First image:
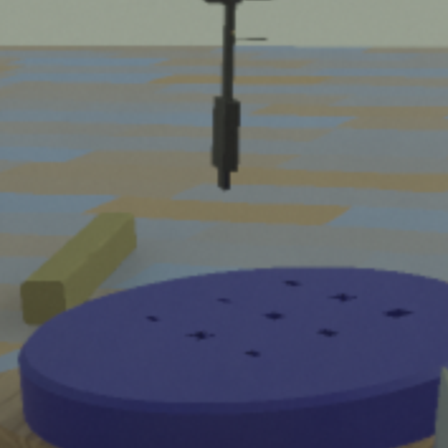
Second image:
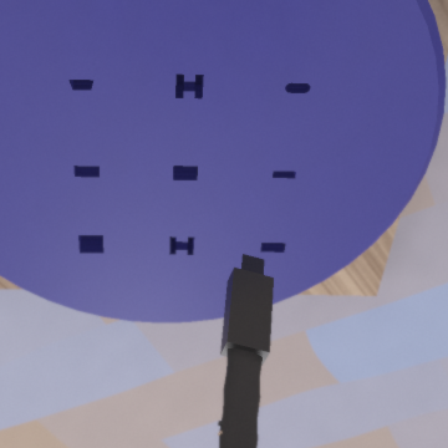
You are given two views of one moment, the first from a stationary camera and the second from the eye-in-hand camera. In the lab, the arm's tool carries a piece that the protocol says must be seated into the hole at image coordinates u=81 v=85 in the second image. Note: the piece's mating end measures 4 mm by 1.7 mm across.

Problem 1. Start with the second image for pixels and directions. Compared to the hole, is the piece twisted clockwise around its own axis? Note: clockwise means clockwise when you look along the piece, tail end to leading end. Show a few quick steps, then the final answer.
Across its leading end, its midline runs from (241, 256) to (262, 262)
Matched to the hole, that would run from (240, 258) to (263, 260)
So it's rolled about 13° clockwise
Answer: yes
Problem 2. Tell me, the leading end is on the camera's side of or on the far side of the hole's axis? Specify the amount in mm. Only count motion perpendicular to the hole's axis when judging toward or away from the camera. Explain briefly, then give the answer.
The second image: leading end at (251, 259), hole at (81, 85)
The first image: leading end at (224, 188), hole at (253, 353)
Let g be the gap along the axis, d the offset away from the second image's camera, and s the offset to the right in the second image
s ≈ 30.7 mm
In the second image it looks 24.2 mm out along the axis: 0.53 g + 0.83 d - 0.16 s = 24.2
In the first image it looks 37.5 mm out along the axis: 0.96 g + 0.17 d + 0.24 s = 37.5
Solving: g = 28.4 mm, d = 16.9 mm
Answer: far side, 16.9 mm
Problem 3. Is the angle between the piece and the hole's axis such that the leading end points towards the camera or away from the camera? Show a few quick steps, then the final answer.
If it were straight, the piece would be seen about 44° from end-on
It's seen about 46° from end-on
Its tail end leans 46 - 44 = 2° away from the camera, so its leading end points towards the camera
Answer: towards
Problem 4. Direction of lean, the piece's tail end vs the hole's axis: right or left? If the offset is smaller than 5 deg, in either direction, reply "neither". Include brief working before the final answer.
Leading end at (251, 259)
30 mm back along its center line: (241, 403)
If it were straight, that would be at (265, 399)
The difference has a component of 23.3 px left
At about 6.76 px/mm, that's 23.3 / 6.76 = 3.4 mm
Its tail end leans asin(3.4 / 30) = 7° that way, so its leading end points right
Answer: left
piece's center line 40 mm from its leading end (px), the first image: (229, 12)
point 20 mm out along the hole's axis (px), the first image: (246, 261)
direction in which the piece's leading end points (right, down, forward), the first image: [-0.06, 0.96, 0.27]
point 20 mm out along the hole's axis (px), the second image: (72, 150)
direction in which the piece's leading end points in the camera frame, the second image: [0.14, -0.75, 0.65]
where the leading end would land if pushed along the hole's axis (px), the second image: (242, 159)
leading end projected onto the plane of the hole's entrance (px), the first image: (232, 310)
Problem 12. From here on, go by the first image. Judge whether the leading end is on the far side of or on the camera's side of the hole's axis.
far side
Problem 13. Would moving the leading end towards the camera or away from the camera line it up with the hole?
towards
